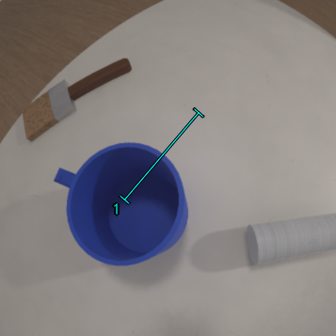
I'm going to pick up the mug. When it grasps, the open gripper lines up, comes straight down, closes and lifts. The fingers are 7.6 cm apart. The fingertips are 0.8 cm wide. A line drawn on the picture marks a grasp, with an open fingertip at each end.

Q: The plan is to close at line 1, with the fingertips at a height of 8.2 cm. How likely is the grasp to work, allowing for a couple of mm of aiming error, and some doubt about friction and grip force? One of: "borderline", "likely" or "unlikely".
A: unlikely
